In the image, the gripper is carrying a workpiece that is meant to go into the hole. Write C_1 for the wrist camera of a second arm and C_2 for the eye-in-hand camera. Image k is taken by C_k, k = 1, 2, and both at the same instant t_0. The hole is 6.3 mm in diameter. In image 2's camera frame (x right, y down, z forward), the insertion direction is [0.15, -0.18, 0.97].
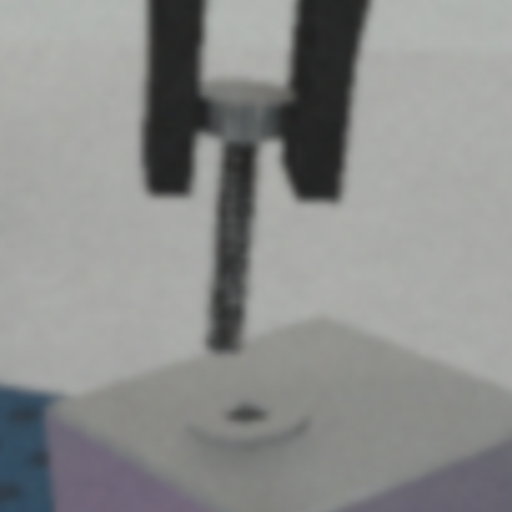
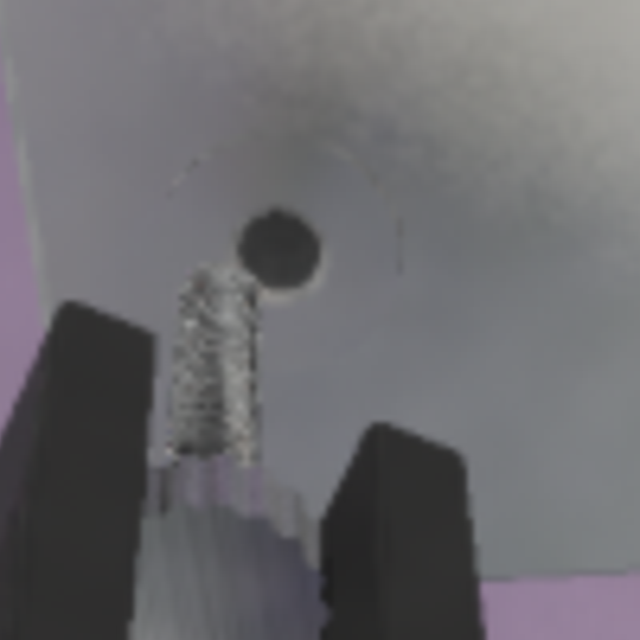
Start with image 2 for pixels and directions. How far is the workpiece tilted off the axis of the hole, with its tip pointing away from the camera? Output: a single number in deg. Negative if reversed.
-3

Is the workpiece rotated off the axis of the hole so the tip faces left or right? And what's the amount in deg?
7° left

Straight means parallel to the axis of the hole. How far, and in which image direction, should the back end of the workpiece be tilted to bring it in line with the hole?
7° to the left
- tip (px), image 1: (223, 348)
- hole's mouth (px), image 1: (247, 411)
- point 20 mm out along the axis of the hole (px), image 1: (240, 284)
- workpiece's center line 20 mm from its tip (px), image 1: (234, 218)
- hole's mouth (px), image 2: (278, 255)
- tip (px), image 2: (220, 296)
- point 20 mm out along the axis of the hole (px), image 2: (245, 364)
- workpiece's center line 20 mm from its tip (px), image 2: (212, 444)
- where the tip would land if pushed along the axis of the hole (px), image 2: (238, 242)
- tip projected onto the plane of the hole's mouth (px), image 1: (227, 414)

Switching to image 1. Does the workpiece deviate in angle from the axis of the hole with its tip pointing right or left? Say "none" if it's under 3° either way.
left

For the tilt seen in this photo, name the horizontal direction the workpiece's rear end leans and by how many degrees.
Right, 8°
